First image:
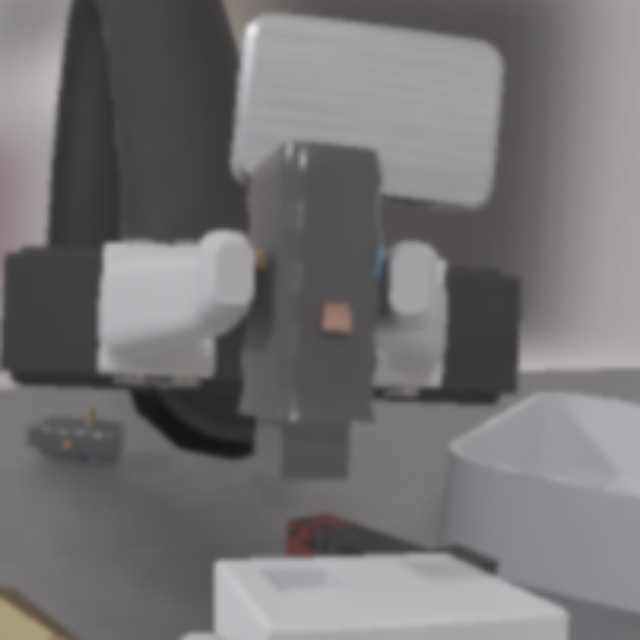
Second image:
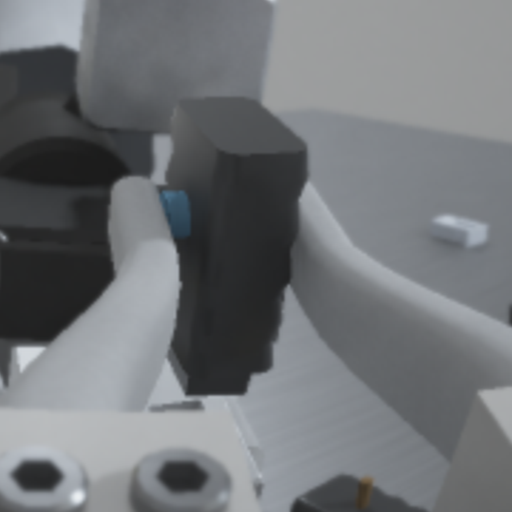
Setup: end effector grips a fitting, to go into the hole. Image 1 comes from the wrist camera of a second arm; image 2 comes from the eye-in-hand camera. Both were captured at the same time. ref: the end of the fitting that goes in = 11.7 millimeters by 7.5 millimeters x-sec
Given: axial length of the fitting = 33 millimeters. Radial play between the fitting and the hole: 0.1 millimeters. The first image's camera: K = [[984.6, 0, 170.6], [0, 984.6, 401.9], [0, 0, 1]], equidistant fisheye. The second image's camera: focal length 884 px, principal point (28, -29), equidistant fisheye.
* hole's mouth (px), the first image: (302, 577)
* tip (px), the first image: (300, 475)
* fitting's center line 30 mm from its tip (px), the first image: (311, 193)
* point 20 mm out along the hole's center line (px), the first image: (304, 387)
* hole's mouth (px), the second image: (184, 427)
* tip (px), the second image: (202, 371)
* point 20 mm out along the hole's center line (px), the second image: (211, 302)
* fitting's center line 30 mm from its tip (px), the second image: (235, 152)
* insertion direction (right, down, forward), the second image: [-0.09, 0.98, 0.19]
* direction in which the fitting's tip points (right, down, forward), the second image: [-0.05, 0.98, 0.19]
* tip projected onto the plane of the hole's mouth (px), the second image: (187, 435)
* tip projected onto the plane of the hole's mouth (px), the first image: (298, 574)

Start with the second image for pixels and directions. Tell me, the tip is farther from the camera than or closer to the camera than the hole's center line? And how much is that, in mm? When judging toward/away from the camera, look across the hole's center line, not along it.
closer, 1.6 mm

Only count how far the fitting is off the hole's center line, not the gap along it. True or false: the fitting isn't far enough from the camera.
True

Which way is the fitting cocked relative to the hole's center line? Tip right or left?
right

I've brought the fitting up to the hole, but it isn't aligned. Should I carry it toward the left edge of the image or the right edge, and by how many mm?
The left edge, 0.6 mm

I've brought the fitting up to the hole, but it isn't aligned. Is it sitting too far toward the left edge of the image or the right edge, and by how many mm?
The right edge, 0.6 mm

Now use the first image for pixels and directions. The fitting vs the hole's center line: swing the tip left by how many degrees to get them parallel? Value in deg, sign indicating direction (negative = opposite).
-2.2

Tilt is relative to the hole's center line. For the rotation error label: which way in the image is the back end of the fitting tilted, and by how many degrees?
Right, 2.2°

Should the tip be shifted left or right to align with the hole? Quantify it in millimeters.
right, 0.4 mm
